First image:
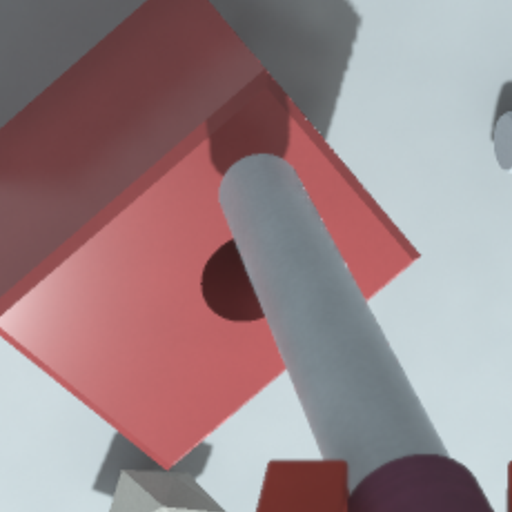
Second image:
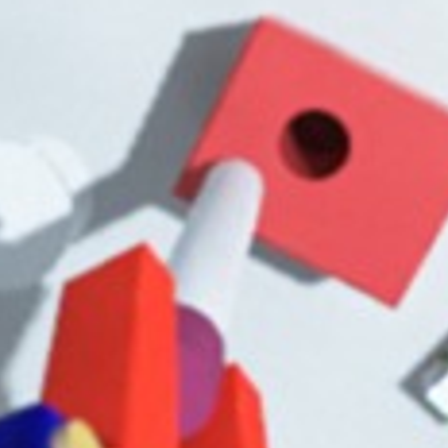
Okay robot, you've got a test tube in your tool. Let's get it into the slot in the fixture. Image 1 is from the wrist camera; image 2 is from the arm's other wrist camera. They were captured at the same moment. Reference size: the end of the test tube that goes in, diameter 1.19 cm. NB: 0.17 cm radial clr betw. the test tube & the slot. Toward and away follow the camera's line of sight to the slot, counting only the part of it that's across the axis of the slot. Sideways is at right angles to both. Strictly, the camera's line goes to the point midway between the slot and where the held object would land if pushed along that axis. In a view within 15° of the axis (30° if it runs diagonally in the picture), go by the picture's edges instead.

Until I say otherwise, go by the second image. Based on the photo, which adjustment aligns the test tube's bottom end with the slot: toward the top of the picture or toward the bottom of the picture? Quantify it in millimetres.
Up, 8 mm

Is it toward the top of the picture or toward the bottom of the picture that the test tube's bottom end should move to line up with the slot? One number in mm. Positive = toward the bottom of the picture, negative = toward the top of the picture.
-8

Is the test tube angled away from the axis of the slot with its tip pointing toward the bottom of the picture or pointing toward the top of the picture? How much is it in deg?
Up, 6°

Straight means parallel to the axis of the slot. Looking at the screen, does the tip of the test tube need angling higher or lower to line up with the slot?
Lower

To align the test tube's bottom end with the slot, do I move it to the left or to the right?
Right

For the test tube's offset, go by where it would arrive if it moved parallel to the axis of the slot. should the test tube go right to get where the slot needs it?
yes

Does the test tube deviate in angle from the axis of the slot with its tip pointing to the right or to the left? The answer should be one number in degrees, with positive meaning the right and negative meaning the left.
-1
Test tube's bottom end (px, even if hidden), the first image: (259, 190)
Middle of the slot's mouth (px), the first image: (249, 278)
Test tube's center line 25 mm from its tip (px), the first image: (295, 267)
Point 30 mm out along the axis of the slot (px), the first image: (311, 380)
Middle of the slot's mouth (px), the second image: (314, 144)
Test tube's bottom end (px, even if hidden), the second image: (234, 186)
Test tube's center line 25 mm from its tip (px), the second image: (220, 224)
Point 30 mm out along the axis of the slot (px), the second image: (308, 166)
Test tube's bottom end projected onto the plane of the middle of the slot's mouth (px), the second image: (237, 181)
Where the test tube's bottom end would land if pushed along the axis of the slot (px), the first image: (245, 170)
